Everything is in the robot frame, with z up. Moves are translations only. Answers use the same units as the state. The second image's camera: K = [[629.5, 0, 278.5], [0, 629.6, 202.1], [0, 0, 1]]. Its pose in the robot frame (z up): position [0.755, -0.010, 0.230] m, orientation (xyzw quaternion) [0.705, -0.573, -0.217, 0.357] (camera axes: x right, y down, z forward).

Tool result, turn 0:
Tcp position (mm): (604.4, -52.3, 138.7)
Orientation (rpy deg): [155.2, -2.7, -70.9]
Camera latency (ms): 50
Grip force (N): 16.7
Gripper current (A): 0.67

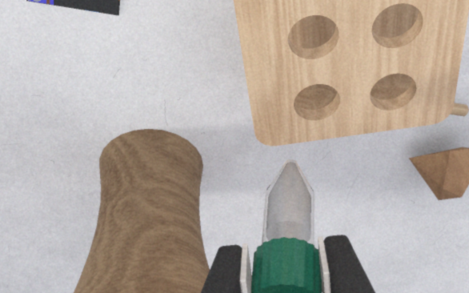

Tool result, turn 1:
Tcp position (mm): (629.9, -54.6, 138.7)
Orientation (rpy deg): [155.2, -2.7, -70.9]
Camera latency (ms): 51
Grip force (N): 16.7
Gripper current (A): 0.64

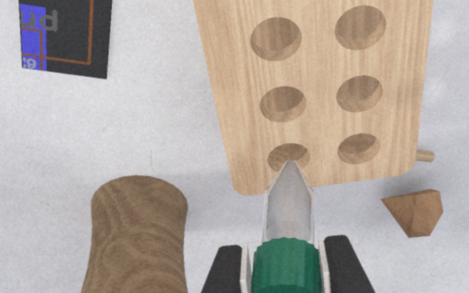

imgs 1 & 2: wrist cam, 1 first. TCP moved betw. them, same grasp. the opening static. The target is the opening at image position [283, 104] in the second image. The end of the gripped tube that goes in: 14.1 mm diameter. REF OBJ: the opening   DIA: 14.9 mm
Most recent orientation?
[155.2, -2.7, -70.9]
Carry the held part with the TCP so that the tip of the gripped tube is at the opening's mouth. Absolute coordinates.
(631.5, -54.5, 114.4)
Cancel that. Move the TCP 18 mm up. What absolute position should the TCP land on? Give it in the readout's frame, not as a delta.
(629.9, -54.6, 156.7)
